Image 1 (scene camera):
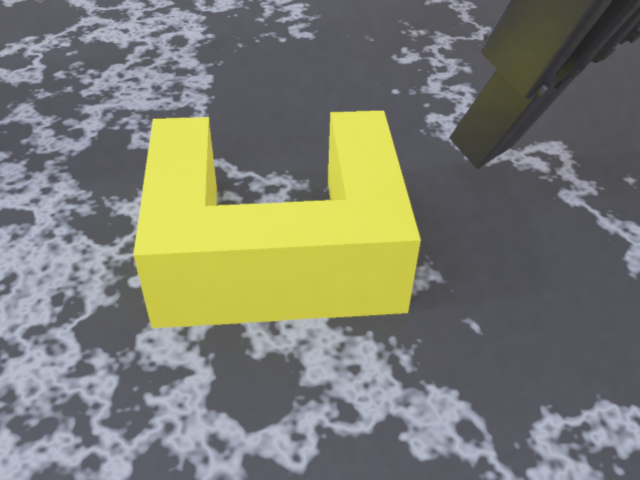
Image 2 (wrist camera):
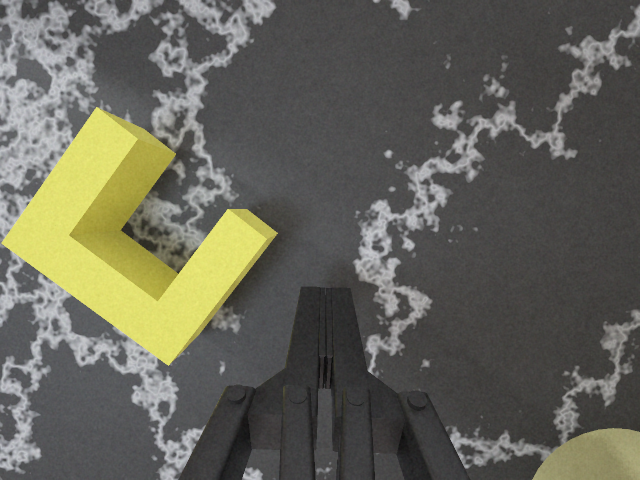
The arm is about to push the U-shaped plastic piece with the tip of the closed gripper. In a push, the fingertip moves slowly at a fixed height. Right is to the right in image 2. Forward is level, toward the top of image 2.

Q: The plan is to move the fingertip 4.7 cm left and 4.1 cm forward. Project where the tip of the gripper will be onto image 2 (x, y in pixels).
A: (204, 197)

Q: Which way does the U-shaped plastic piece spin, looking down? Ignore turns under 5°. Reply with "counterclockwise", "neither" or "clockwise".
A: counterclockwise
